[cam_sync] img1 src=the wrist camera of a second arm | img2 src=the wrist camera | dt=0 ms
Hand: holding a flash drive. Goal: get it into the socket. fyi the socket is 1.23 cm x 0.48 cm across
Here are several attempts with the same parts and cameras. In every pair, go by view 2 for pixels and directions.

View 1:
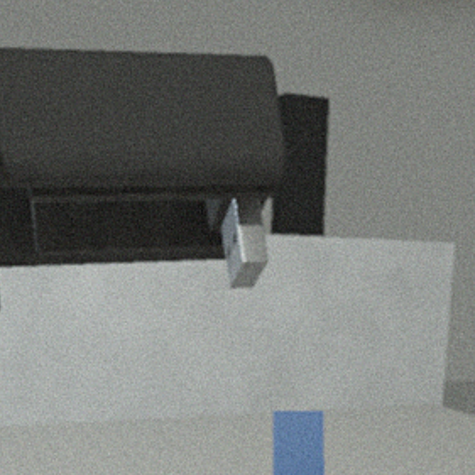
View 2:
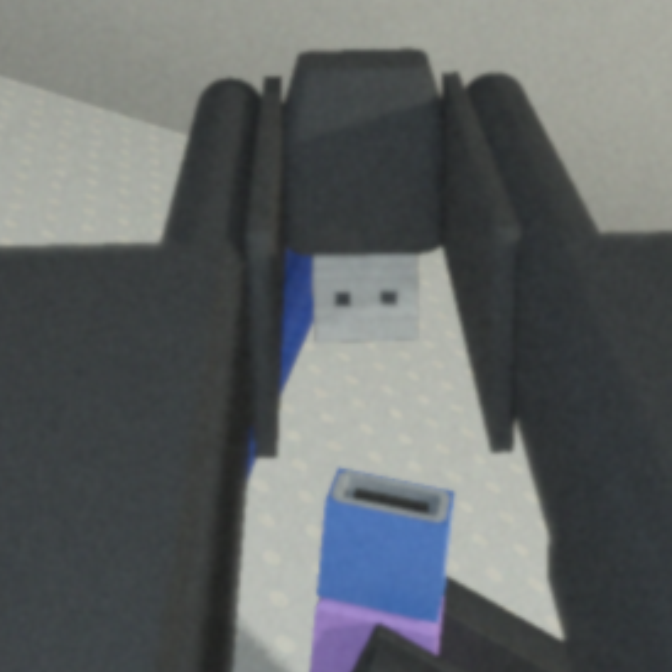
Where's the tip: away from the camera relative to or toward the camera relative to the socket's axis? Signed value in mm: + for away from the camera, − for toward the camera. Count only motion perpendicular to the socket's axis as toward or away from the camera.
-7.6

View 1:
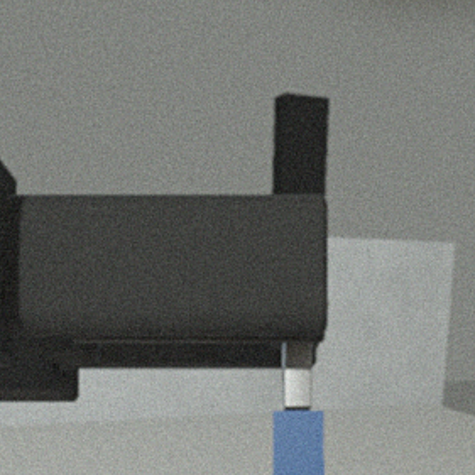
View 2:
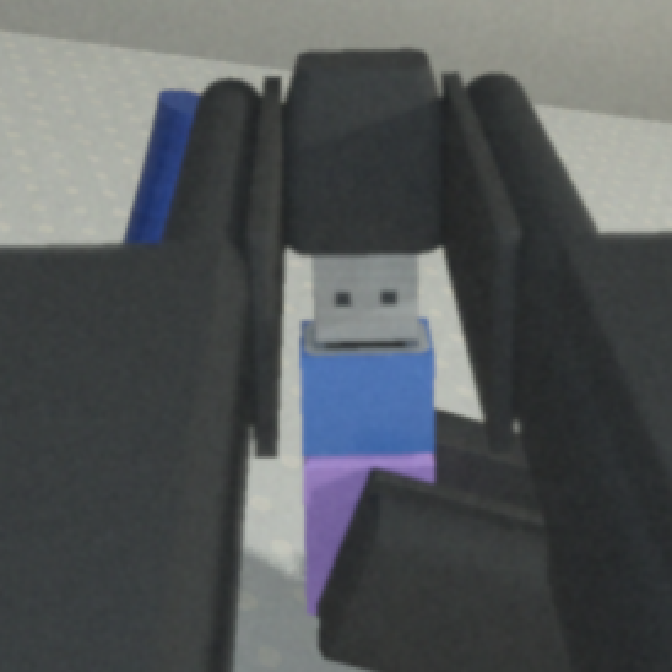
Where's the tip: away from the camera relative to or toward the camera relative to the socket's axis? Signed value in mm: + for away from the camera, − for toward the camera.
0.0

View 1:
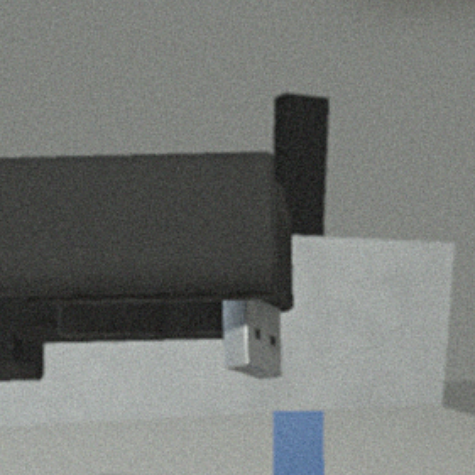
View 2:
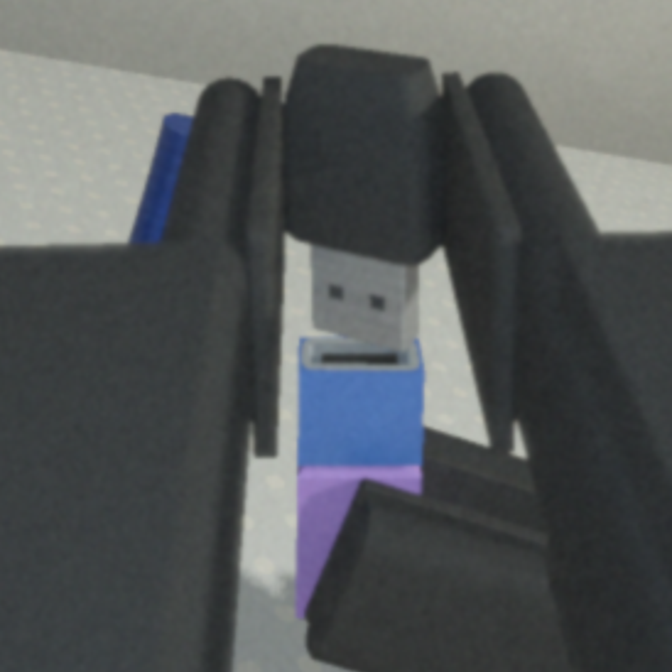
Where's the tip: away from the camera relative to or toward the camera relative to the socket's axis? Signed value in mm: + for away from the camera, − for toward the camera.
-7.1
